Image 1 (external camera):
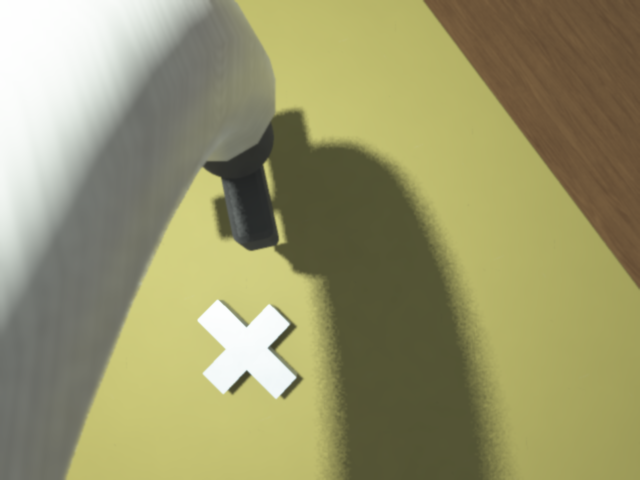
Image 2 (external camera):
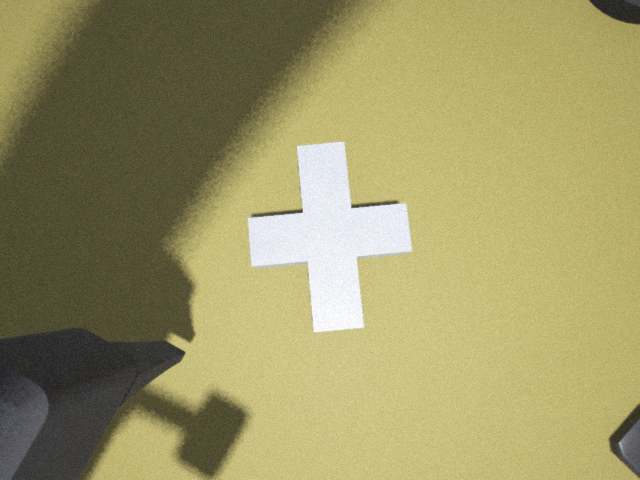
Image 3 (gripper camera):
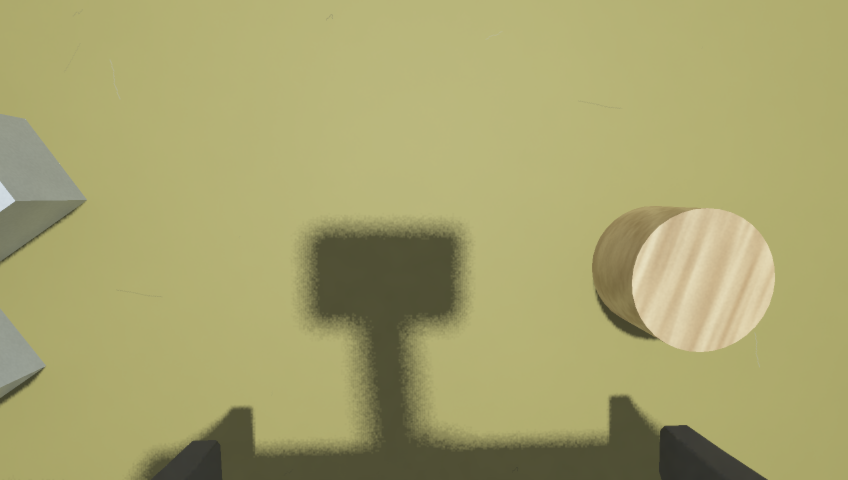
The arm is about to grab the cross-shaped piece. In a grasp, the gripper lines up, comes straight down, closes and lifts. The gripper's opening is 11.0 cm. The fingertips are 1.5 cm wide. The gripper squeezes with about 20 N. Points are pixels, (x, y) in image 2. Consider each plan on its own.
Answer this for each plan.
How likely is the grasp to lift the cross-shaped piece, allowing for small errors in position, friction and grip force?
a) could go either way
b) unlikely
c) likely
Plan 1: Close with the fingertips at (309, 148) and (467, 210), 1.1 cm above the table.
b
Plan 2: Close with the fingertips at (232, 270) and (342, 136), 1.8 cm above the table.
a
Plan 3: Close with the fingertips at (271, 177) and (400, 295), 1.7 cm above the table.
c
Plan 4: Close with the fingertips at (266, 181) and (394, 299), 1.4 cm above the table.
c
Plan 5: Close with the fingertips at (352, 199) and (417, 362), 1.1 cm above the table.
b
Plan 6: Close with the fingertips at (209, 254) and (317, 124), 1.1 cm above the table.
b
